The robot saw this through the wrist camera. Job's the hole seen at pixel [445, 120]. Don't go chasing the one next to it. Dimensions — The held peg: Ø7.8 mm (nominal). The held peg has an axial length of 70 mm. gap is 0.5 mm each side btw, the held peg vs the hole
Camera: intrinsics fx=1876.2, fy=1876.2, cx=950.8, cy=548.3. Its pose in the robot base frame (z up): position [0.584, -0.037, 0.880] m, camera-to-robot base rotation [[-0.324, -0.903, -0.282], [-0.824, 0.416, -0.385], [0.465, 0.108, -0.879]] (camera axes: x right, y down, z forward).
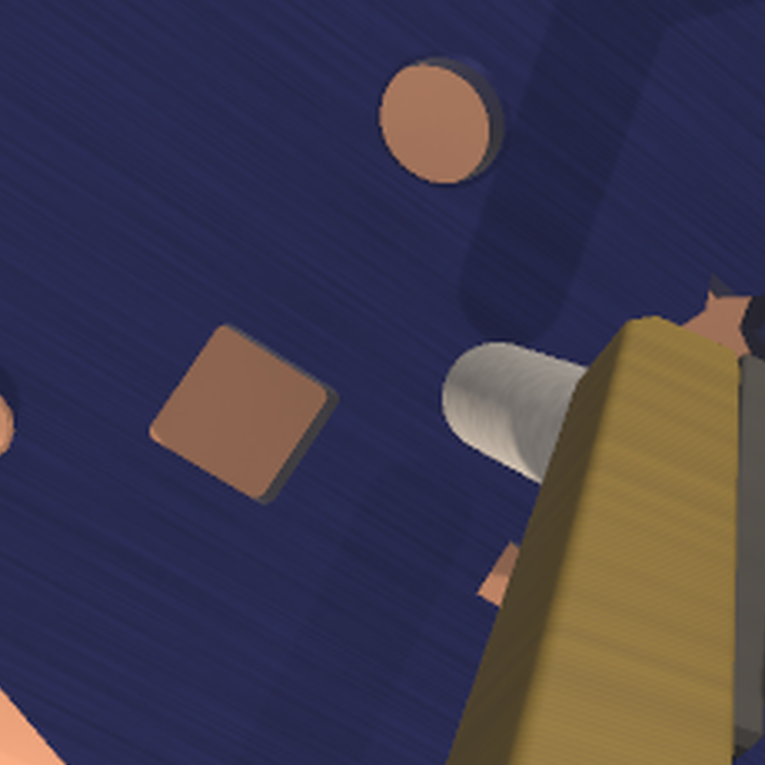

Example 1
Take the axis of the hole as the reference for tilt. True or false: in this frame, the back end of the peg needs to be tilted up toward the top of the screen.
True
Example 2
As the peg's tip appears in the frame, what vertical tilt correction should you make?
Tip tilted down
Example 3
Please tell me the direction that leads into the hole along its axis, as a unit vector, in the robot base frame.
[0.00, 0.00, -1.00]
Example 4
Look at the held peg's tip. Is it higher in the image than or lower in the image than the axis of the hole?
lower
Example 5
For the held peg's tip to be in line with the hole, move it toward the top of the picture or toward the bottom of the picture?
up
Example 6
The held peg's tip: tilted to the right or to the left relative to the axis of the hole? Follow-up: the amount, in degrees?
0°
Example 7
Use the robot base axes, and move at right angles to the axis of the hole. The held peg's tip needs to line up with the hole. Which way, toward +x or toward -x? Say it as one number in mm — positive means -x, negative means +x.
-18.9
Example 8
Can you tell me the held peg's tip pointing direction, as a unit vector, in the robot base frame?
[0.06, -0.03, -1.00]
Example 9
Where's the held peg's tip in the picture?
(498, 397)
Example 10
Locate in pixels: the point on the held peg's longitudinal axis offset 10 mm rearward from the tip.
(536, 413)
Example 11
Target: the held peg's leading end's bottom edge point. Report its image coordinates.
(498, 452)
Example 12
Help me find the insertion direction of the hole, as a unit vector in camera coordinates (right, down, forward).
[-0.46, -0.11, 0.88]
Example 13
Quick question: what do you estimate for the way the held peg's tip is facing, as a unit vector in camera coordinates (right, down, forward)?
[-0.46, -0.18, 0.87]
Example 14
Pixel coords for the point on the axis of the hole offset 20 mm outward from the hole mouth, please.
(517, 90)
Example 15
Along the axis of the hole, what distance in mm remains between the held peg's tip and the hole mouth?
Hard to tell from nearly end-on: about 0 to 15 mm. A side view would settle it.
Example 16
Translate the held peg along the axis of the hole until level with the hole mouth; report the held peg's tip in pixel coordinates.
(476, 394)
